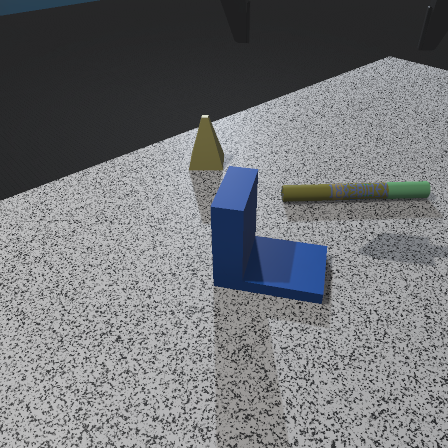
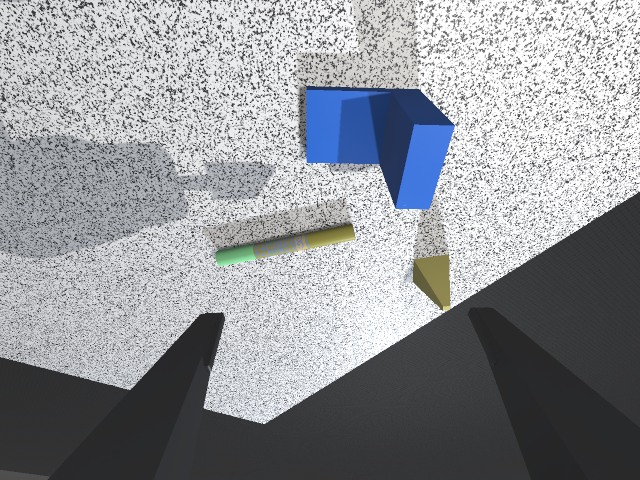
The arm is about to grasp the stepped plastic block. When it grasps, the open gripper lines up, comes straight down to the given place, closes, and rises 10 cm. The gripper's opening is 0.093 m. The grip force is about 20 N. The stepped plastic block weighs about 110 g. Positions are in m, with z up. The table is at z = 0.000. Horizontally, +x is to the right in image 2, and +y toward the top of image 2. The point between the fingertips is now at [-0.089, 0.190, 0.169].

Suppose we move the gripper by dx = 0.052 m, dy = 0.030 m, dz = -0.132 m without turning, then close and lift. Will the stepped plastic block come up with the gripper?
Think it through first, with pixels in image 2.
Open fingertips: [341, 117] and [483, 114]
Their height above the table: 0.036 m
Way in: clear.
The fingers overlap it by 0.038 m from their tips.
Width at the pads: 0.021 m
Once gripped, the pads press on it head-on.
Weight: about 110 g
Center of mass: [390, 140], 0.022 m horizontally from the middle of where it's gripped
The pads can hold that.
Answer: Yes.

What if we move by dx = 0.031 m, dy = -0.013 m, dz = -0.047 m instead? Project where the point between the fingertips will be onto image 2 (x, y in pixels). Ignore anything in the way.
[396, 253]

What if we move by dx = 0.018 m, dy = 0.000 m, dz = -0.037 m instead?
[378, 248]

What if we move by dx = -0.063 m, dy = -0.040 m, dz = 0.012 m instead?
[197, 395]

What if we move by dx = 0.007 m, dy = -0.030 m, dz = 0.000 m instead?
[359, 354]

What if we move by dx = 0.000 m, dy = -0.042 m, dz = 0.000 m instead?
[341, 368]

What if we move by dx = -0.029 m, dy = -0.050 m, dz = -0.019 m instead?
[283, 342]

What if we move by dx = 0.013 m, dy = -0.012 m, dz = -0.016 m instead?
[371, 299]

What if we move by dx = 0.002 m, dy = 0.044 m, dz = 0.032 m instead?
[380, 305]
